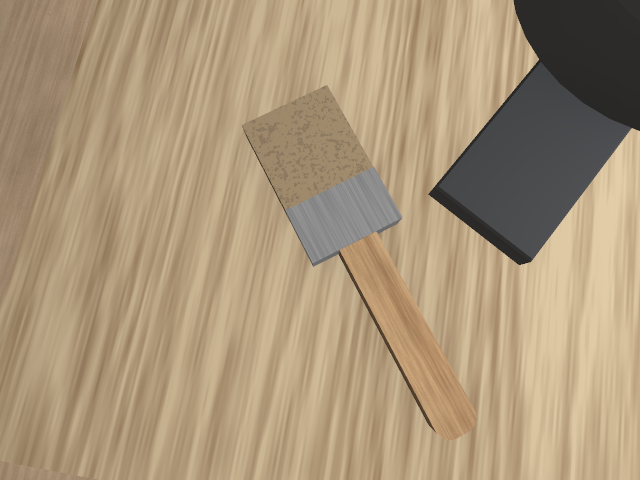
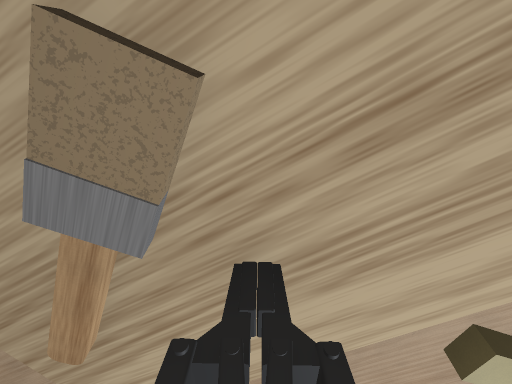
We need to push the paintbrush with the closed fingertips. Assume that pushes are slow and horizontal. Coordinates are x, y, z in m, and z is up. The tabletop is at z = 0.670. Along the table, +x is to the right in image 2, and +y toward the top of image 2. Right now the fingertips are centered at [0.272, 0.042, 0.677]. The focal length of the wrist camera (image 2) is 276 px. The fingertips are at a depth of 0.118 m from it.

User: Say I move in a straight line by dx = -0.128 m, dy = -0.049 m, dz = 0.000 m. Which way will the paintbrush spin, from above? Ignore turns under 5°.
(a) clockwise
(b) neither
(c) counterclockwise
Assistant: a
